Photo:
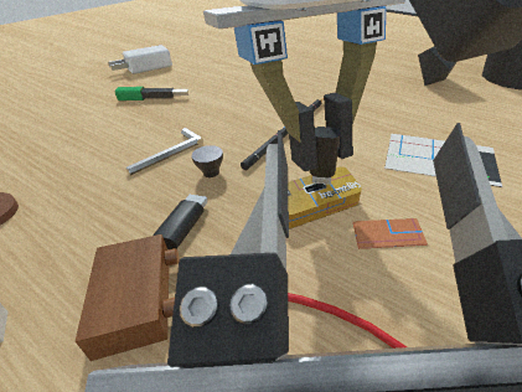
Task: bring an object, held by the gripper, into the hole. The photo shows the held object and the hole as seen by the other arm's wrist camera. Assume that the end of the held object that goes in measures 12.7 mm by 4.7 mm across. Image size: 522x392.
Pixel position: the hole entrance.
(315, 187)
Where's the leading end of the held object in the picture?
(321, 181)
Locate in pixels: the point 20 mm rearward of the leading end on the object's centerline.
(323, 158)
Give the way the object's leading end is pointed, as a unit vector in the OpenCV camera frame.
[-0.07, 0.72, 0.69]
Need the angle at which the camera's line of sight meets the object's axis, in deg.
45
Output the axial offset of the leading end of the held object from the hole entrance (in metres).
0.0018
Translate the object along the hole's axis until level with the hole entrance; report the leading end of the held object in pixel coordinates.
(321, 183)
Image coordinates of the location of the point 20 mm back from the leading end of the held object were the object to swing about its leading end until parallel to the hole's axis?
(323, 158)
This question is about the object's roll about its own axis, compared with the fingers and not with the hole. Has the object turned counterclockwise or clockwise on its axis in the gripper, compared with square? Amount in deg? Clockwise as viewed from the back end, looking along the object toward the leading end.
31° clockwise
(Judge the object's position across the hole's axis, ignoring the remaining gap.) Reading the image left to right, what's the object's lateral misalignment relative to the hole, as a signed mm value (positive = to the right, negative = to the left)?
+3.6 mm
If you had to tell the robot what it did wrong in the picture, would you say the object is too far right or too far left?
I'd say it's too far right.
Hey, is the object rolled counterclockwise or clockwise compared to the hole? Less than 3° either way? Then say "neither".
clockwise
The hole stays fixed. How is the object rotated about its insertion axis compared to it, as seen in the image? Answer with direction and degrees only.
clockwise 28 degrees
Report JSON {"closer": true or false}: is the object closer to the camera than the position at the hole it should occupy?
{"closer": false}
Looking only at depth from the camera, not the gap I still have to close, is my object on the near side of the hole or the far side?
It's on the far side.
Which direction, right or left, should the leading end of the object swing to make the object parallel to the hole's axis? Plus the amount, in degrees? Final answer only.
0°
